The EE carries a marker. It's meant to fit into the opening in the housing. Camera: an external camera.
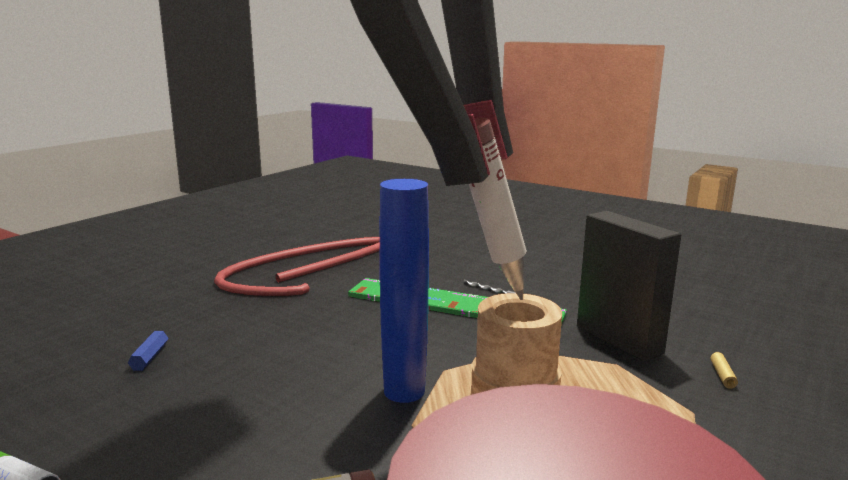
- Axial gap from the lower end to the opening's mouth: 0.0016 m
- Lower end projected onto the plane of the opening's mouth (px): (521, 302)

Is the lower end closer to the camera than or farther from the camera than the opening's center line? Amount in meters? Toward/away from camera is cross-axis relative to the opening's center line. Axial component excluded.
Farther, 0.0093 m

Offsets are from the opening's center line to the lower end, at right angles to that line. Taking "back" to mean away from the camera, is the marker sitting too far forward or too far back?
too far back

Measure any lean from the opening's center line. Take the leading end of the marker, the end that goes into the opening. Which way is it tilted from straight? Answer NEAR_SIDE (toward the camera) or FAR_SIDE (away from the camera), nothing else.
FAR_SIDE

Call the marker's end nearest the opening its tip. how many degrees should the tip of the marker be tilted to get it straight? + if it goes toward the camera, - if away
+7°
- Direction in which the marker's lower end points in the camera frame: [0.30, 0.88, 0.37]
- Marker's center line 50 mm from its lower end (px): (495, 209)

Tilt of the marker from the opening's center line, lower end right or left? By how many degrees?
Right, 17°

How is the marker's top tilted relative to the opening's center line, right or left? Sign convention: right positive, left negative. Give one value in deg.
-17
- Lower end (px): (521, 299)
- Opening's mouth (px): (519, 309)
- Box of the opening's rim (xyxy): [494, 299, 544, 320]
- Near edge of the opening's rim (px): (519, 320)
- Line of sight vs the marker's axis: 61°
